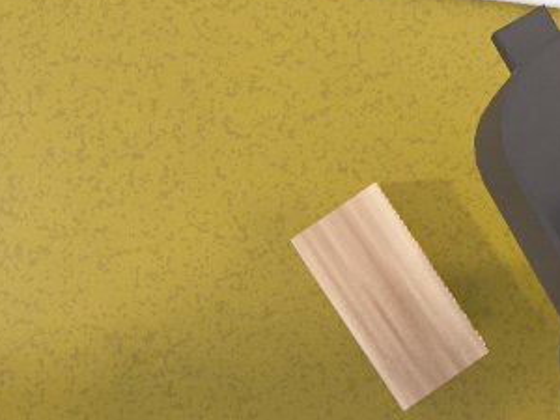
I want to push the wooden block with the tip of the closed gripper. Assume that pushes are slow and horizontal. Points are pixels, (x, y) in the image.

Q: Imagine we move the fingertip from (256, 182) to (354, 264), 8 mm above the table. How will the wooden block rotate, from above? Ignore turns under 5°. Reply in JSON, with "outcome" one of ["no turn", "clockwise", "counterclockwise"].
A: {"outcome": "no turn"}
